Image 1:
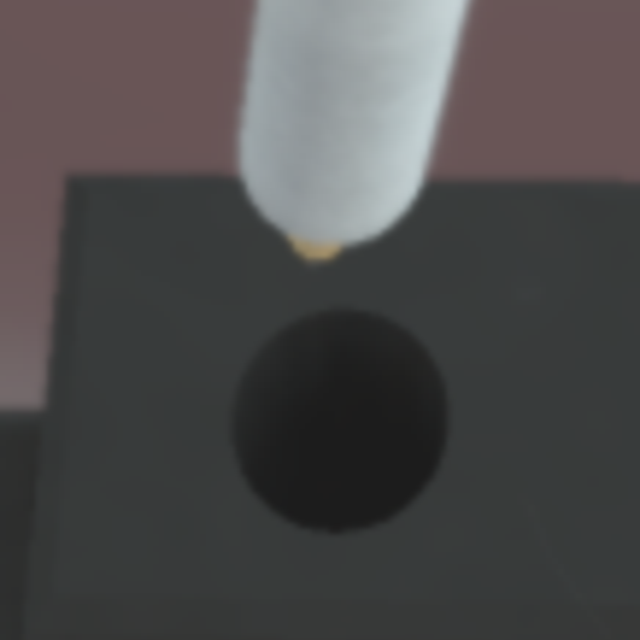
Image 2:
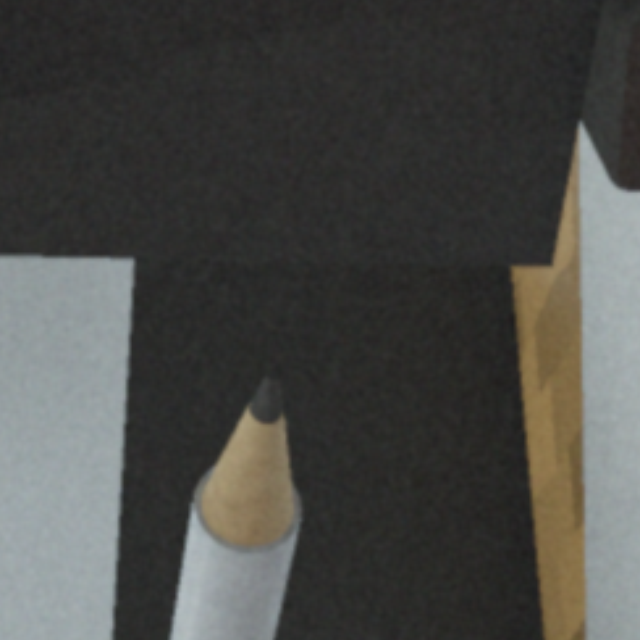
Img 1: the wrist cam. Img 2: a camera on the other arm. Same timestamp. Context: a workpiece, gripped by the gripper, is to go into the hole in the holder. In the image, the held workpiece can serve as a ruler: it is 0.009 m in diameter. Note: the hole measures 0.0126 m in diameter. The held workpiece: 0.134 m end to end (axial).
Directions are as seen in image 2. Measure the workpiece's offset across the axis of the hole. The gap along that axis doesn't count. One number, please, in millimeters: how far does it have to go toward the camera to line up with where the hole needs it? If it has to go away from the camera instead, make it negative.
+0.7 mm

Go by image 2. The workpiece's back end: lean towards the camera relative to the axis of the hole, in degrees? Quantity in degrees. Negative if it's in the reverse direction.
+1
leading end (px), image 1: [312, 258]
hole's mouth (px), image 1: [340, 418]
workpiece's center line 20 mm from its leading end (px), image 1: [337, 126]
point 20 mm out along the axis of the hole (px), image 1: [327, 303]
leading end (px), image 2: [272, 376]
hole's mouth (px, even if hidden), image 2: [273, 150]
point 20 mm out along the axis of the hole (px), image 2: [266, 342]
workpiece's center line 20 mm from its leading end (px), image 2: [242, 531]
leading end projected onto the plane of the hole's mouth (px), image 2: [282, 143]
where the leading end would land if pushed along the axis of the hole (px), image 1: [329, 406]

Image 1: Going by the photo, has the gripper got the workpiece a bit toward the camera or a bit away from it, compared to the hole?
A bit away from the camera, 0.8 mm.

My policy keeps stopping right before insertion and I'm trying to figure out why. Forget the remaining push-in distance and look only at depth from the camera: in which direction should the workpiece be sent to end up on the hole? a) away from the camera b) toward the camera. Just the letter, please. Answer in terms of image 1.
b
